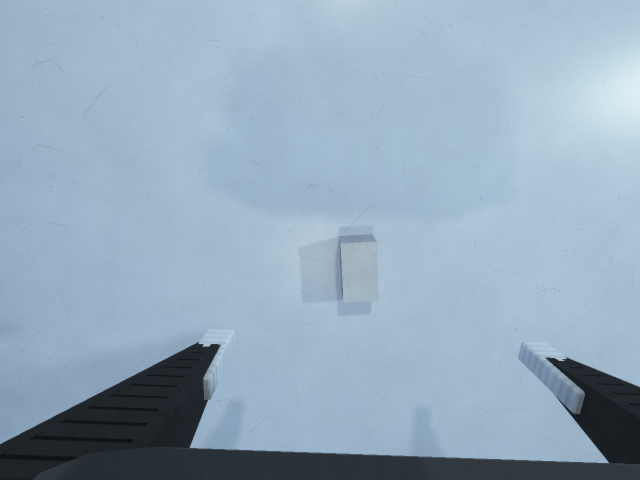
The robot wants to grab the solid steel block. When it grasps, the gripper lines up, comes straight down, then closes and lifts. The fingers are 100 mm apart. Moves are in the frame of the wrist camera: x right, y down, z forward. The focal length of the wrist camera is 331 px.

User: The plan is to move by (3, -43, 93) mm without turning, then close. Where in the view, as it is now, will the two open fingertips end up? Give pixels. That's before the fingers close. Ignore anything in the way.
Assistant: (277, 226) and (435, 233)

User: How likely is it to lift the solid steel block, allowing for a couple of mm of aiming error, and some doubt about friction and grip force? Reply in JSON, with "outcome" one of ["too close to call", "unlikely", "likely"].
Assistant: {"outcome": "too close to call"}

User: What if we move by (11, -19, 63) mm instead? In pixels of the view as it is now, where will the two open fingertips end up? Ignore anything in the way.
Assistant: (286, 268) and (470, 276)

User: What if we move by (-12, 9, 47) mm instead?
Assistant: (235, 329) and (438, 337)

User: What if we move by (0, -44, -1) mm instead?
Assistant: (234, 211) and (520, 224)

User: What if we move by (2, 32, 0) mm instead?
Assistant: (240, 429) and (524, 440)
